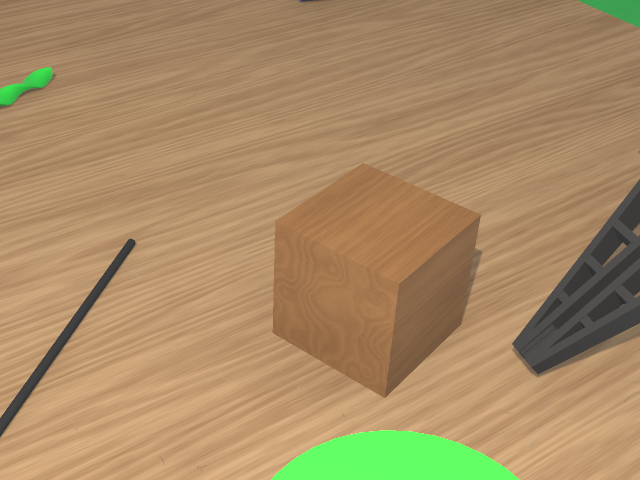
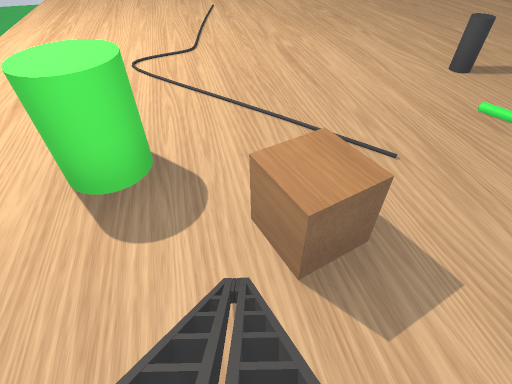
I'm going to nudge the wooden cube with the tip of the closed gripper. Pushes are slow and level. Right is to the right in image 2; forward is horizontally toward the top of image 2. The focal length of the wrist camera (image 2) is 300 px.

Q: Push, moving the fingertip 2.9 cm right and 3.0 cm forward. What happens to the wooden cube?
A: It slides along with almost no turn.

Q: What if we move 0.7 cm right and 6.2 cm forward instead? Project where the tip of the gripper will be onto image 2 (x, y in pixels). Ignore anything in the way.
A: (251, 198)

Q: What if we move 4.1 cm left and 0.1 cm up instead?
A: (155, 282)
